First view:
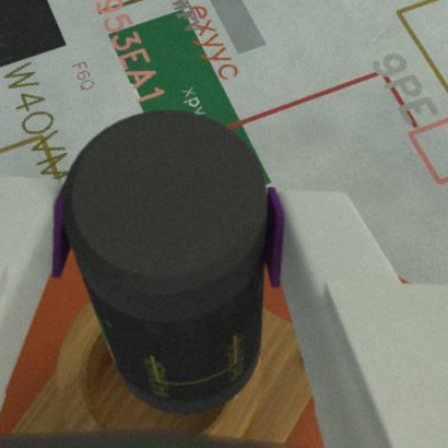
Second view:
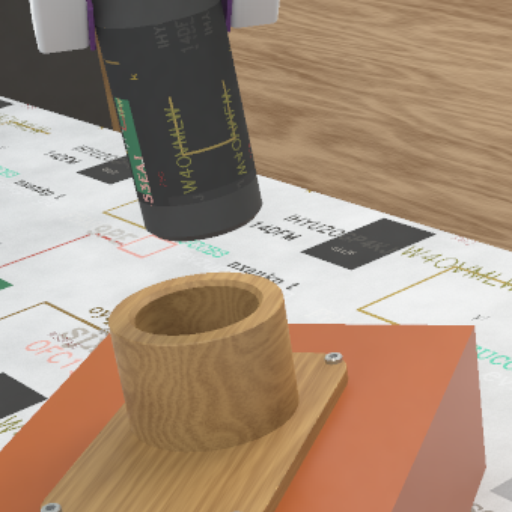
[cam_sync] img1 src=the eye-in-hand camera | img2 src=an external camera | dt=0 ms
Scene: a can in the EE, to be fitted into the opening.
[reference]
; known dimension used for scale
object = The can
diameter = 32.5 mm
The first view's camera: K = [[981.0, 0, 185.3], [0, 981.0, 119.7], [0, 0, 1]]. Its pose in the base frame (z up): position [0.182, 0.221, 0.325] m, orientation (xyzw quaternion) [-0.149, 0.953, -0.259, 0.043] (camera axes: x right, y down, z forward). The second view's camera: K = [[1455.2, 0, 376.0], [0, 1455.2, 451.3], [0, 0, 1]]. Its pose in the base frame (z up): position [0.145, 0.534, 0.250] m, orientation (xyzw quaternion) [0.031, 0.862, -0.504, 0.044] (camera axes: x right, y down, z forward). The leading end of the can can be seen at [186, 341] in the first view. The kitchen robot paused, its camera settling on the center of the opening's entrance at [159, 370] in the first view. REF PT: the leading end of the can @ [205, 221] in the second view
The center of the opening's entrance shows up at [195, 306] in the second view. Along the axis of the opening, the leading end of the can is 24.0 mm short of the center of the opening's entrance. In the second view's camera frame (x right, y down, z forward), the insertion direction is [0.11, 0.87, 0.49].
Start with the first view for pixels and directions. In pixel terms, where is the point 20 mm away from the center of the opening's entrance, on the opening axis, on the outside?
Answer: [156, 344]
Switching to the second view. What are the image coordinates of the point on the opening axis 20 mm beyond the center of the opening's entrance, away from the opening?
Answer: [183, 239]
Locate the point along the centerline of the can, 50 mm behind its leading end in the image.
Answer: [163, 37]
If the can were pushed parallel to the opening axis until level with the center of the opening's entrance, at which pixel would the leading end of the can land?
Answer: [219, 302]
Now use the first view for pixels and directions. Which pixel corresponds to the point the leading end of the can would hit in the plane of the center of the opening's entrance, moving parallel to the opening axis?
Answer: [186, 373]
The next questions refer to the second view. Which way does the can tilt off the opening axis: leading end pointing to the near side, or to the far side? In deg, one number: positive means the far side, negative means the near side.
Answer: -1
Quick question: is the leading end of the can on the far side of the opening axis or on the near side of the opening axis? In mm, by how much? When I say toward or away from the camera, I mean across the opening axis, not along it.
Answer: 0 mm
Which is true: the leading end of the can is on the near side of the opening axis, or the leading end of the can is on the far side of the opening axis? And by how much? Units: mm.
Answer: 0 mm
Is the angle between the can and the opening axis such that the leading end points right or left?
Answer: Right
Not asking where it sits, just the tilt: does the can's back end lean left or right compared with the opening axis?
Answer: Left
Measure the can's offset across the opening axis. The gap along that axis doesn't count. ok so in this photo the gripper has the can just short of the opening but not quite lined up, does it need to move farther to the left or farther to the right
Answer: farther to the left
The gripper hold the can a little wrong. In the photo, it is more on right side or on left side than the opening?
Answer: Right side
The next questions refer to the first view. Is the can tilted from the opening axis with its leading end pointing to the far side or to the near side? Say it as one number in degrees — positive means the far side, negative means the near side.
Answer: -1
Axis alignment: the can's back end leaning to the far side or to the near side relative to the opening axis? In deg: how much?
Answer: Far side, 1°
